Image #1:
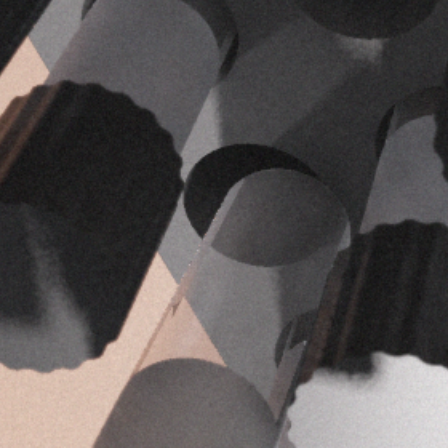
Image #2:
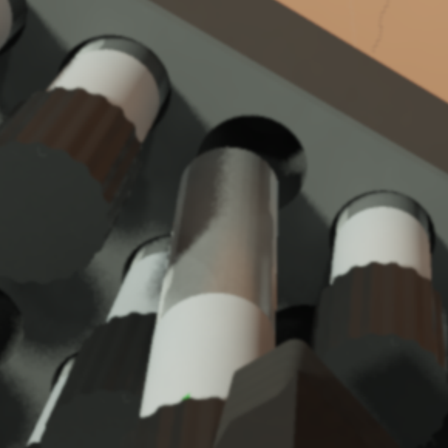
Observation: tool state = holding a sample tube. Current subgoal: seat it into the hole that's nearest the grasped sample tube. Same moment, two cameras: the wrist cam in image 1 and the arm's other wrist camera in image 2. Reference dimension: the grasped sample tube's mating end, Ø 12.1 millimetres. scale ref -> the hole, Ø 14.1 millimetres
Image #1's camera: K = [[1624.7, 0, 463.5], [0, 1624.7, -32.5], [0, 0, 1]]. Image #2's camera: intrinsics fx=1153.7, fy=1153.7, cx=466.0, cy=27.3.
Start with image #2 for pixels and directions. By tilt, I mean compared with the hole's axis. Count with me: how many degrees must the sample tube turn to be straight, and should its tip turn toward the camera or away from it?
5 degrees, away from the camera.
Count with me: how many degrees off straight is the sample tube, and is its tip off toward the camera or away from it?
5 degrees, toward the camera.
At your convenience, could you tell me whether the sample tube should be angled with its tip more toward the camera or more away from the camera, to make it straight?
Away
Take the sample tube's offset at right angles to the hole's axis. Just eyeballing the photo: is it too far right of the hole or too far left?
It's too far left.
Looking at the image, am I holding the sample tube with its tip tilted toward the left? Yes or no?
Yes
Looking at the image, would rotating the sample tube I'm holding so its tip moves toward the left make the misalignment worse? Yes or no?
Yes
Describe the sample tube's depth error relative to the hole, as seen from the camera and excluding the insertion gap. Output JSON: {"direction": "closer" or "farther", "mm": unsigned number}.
{"direction": "farther", "mm": 2.5}
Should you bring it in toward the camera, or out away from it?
In toward the camera
